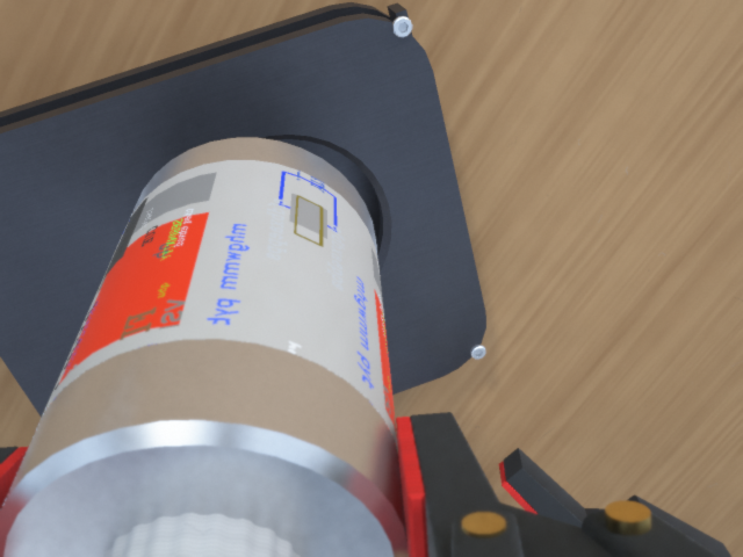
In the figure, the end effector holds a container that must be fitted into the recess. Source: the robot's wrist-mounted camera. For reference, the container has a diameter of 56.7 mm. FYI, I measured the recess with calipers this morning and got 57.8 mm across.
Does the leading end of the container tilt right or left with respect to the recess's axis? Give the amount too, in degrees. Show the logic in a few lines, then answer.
Leading end at (255, 246)
50 mm back along its center line: (234, 389)
If it were straight, that would be at (281, 372)
The difference has a component of 50.4 px left
At about 5.62 px/mm, that's 50.4 / 5.62 = 9.0 mm
Its tail end leans asin(9.0 / 50) = 10° that way, so its leading end points right
Final answer: right, 10 deg

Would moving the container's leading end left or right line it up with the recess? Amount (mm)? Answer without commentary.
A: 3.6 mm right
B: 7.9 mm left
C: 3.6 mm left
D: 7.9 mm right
D

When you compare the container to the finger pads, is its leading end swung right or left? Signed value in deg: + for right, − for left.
0

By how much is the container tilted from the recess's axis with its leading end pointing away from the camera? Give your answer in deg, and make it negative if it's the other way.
-2

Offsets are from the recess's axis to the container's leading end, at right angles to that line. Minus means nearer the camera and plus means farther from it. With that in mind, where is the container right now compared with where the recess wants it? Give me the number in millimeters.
-16.4 mm

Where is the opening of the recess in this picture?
(285, 239)

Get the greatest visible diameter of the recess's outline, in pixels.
205 px

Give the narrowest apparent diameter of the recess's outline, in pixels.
181 px

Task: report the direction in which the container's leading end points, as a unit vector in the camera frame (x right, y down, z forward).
[-0.05, -0.54, 0.84]

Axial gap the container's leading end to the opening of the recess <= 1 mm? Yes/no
no

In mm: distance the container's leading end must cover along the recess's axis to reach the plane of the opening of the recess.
31.1 mm

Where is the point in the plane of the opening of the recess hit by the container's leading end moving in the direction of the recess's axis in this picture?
(244, 193)

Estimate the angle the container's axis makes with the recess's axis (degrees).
10 deg
